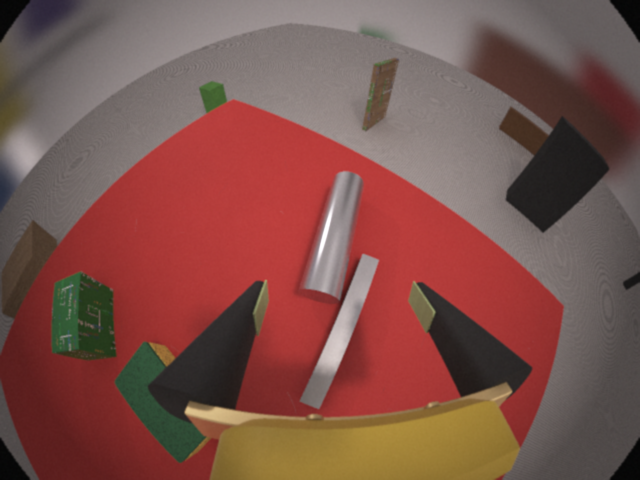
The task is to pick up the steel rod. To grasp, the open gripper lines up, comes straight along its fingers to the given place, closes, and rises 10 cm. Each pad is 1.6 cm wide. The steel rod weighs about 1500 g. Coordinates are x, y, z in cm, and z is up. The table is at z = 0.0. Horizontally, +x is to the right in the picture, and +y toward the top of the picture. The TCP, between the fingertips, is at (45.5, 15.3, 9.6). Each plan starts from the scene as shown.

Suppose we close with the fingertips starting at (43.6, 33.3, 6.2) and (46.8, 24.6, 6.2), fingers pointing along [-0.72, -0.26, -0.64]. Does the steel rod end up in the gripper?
No.

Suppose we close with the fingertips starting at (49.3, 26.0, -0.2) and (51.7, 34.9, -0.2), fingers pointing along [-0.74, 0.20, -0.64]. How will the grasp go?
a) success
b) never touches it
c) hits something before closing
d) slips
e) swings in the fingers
c

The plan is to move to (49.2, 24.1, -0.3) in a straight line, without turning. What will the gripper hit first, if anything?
The steel rod

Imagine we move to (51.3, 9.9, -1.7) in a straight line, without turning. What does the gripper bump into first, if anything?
The steel bar
